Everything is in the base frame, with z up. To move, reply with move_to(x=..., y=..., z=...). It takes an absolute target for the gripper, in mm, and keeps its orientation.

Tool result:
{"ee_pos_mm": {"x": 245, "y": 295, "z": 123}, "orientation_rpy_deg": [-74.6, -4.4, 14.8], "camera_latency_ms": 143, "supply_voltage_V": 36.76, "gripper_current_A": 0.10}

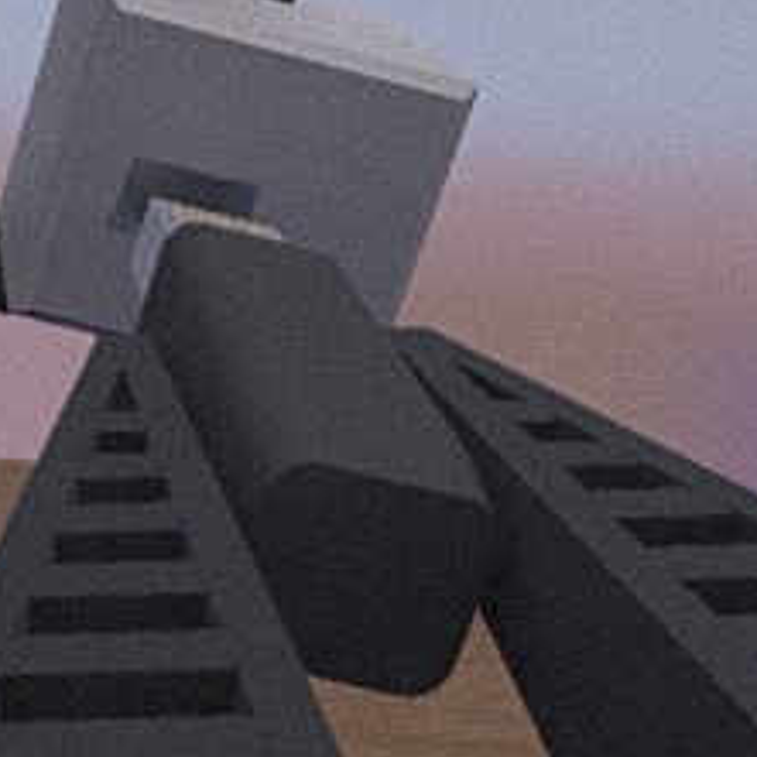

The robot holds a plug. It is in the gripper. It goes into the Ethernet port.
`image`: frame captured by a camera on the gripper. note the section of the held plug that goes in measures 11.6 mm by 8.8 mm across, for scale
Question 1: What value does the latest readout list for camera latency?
143 ms
